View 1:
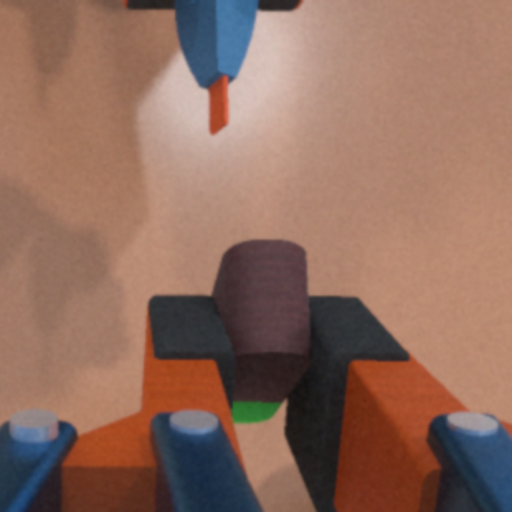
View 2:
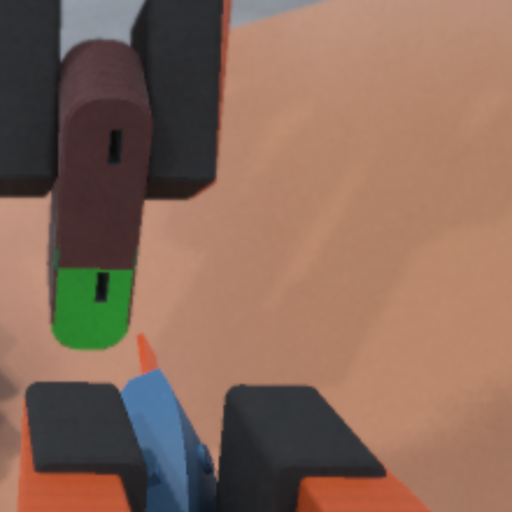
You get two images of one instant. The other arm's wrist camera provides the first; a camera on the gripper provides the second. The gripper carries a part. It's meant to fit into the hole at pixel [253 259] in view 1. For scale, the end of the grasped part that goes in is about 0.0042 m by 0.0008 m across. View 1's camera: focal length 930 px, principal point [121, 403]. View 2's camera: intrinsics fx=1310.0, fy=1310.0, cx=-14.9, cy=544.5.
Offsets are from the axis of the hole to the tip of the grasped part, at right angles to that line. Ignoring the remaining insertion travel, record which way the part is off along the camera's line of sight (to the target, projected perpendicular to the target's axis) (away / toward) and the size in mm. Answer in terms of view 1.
Away, 10.8 mm
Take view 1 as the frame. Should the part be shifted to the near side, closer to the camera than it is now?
Yes
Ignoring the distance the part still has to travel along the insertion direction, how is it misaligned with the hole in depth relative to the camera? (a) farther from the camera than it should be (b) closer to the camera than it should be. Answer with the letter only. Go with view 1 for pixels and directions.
a
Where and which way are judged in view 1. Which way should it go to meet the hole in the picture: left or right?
Right
